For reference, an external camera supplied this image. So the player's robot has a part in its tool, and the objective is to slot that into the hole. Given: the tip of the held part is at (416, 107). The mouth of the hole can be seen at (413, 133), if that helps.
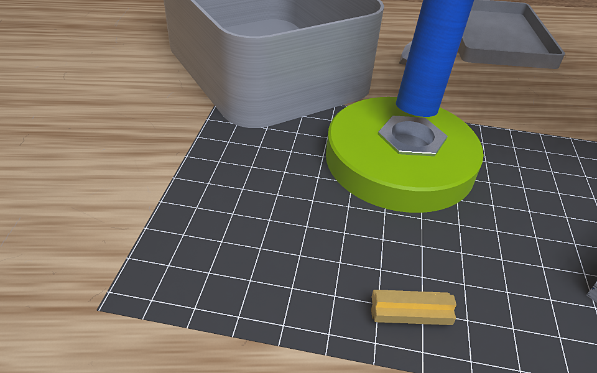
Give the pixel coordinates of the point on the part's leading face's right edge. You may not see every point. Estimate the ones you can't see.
(437, 112)
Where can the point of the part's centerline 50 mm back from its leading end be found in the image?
(438, 33)
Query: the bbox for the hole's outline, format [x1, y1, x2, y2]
[391, 121, 434, 146]
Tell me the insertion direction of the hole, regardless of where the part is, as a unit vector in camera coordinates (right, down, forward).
[-0.05, 0.74, 0.67]
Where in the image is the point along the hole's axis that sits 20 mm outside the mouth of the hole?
(419, 108)
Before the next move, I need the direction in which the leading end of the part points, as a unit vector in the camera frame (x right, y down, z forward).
[-0.13, 0.82, 0.55]
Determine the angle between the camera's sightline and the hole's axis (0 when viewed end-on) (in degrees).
56°
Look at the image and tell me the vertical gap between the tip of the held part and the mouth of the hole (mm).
15.7 mm
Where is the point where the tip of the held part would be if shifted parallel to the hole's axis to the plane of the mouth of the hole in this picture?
(411, 126)
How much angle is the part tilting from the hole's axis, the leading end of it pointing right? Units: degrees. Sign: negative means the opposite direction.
-2
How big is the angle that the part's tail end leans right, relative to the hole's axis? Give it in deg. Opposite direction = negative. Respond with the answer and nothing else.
2
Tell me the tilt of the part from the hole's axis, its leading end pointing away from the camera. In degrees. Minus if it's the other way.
-9
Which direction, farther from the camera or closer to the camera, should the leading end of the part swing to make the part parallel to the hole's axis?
farther
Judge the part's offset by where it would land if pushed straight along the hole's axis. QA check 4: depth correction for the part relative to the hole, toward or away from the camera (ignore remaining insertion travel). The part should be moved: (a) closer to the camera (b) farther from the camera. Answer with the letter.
a
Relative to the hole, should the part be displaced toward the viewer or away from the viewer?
Toward the viewer
